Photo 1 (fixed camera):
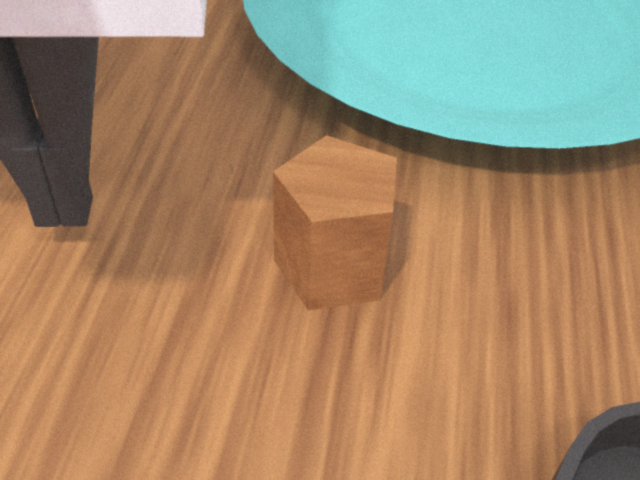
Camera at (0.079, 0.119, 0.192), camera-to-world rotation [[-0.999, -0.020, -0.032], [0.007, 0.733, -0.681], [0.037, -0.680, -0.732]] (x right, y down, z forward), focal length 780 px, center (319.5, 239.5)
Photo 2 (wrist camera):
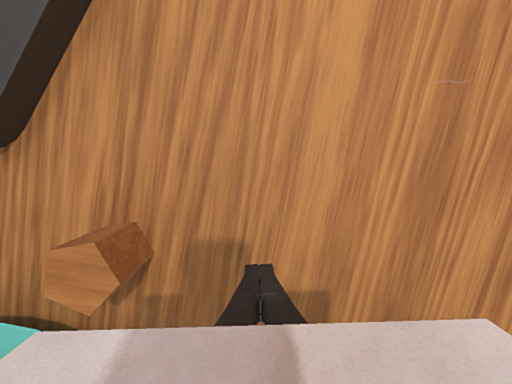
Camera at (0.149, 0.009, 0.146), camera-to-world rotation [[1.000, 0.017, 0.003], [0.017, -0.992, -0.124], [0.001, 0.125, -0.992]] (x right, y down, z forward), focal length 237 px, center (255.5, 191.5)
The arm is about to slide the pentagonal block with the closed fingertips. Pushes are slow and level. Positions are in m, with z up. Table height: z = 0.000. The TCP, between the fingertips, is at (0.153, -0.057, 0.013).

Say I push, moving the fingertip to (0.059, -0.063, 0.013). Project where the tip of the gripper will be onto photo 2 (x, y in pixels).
(100, 281)

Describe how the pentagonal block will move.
It slides, and turns clockwise by about 40° (seen from above).
